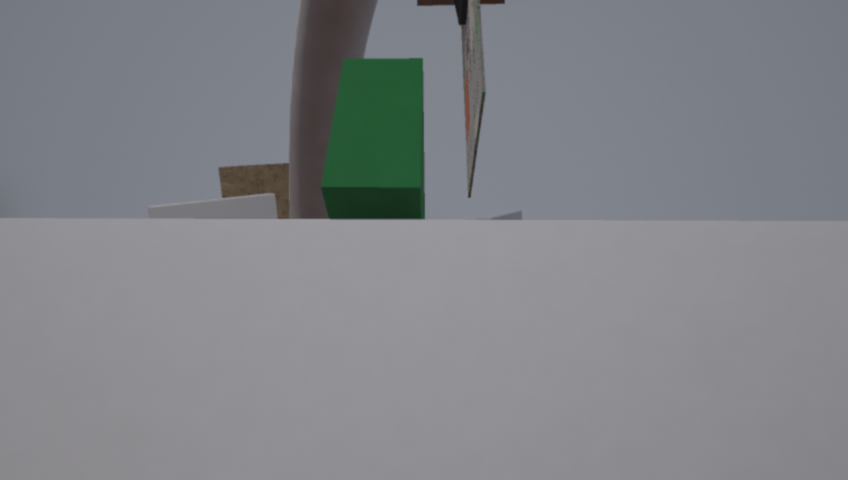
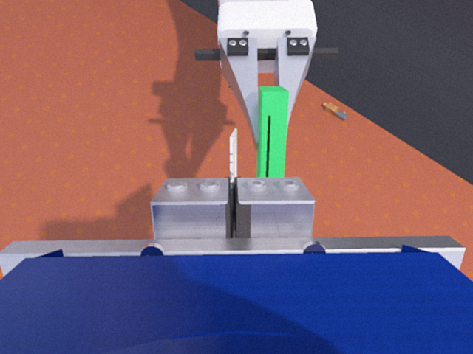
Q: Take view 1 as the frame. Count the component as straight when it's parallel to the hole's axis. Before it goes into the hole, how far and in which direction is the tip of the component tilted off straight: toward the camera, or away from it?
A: 11° away from the camera

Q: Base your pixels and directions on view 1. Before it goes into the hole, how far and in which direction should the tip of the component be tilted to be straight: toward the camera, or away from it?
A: 11° toward the camera

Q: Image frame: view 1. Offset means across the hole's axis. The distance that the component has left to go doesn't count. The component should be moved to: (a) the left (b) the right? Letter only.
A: a

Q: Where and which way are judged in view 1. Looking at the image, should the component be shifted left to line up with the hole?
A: Yes

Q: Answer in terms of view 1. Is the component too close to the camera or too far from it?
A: Too far
